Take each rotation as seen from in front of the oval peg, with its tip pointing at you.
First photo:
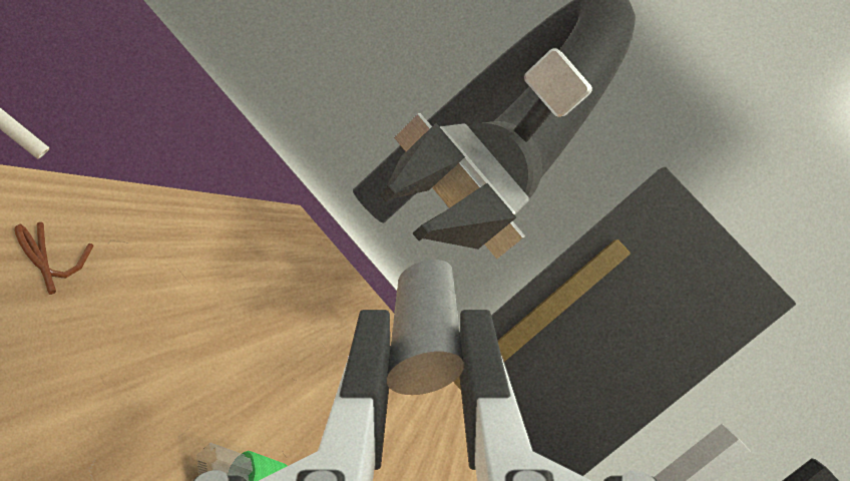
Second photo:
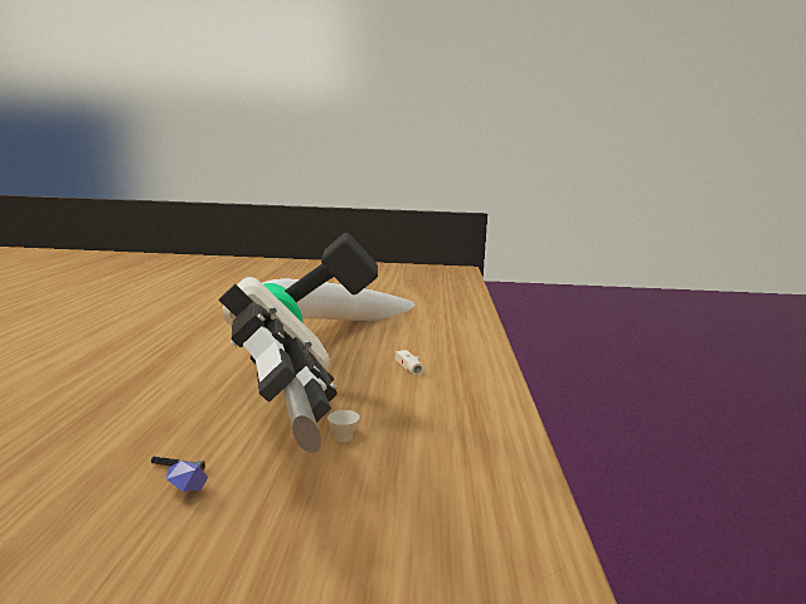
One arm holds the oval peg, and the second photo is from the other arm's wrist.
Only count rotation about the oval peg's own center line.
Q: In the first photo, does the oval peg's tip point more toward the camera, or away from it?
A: away

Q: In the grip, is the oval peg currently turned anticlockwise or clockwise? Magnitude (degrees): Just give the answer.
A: clockwise, 19°
